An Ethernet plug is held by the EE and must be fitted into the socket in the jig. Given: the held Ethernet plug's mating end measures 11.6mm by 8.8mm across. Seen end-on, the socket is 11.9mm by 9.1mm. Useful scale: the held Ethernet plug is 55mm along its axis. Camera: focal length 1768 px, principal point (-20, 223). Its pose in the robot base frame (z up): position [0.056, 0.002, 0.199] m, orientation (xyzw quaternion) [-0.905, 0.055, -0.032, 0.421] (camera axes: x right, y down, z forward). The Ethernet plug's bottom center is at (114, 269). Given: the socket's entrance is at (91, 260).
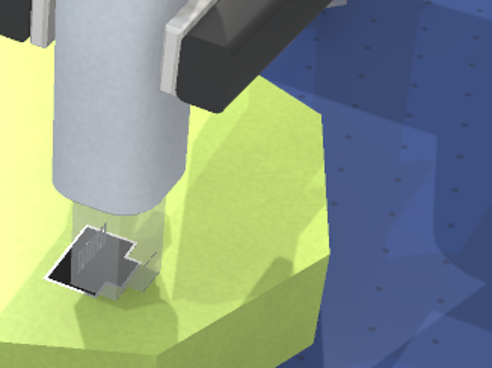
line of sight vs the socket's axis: 49 degrees
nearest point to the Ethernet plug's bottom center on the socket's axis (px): (91, 252)
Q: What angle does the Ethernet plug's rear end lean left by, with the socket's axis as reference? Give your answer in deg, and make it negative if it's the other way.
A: 1
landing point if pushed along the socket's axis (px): (113, 277)
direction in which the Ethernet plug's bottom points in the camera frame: [0.01, 0.79, 0.61]
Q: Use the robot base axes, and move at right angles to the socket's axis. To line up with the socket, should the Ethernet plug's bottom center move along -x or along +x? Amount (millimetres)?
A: 2.3 mm -x
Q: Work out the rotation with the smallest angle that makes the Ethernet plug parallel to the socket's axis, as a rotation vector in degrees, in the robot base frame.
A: [2, 1, 0]
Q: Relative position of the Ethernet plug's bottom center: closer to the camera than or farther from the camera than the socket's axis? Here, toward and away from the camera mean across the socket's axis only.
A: closer
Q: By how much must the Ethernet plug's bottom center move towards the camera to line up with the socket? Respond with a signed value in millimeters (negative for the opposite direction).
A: -3.0
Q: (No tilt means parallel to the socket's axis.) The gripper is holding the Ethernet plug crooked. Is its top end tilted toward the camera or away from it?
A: away
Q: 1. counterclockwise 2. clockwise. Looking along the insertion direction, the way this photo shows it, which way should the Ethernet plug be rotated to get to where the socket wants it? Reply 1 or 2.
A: 1
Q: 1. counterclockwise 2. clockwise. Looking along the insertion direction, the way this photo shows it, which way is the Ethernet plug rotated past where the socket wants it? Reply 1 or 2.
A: 2
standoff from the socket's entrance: 1.5 mm
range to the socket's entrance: 23.4 cm
